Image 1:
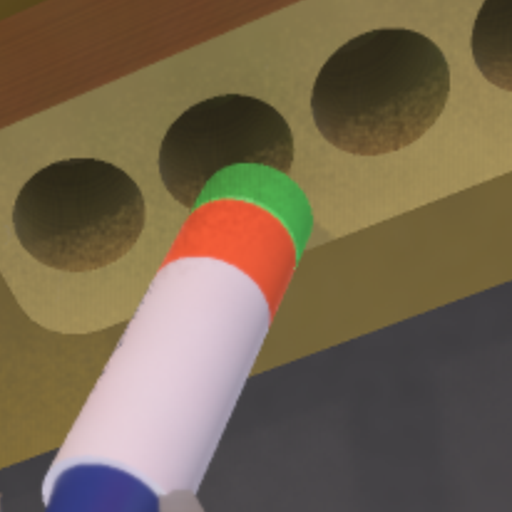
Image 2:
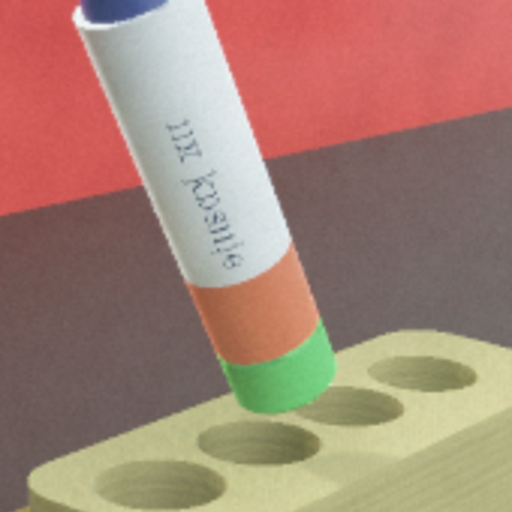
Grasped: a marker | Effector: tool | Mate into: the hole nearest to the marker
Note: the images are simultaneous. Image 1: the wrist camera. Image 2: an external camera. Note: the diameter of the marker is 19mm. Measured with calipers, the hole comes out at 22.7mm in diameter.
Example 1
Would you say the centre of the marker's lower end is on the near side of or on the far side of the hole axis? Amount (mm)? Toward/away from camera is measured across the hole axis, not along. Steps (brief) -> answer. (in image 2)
Image 2: leading end at (287, 384), hole at (259, 442)
Image 1: leading end at (257, 210), hole at (226, 156)
Let g be the gap along the axis, d the offset away from image 2's camera, and s the offset to the right in image 2
s ≈ 4.9 mm
In image 2 it looks 10.3 mm out along the axis: 0.93 g + 0.36 d = 10.3
In image 1 it looks 9.7 mm out along the axis: 0.52 g - 0.6 d + 0.61 s = 9.7
Solving: g = 11.5 mm, d = -1.2 mm
=> 1.2 mm to the near side
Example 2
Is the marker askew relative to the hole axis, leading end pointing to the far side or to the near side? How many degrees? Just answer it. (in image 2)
15° to the far side
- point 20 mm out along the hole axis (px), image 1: (243, 222)
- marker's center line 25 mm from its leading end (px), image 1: (212, 301)
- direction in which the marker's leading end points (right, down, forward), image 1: [0.35, -0.68, 0.64]
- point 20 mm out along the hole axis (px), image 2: (260, 335)
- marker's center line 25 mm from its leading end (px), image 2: (239, 264)
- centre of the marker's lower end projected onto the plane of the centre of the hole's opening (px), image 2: (286, 445)
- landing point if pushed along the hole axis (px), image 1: (246, 173)
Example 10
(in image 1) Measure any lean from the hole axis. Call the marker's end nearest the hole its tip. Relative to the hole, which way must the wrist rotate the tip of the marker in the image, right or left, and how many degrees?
Left, 24 degrees
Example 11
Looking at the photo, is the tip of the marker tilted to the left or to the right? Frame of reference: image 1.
To the right.
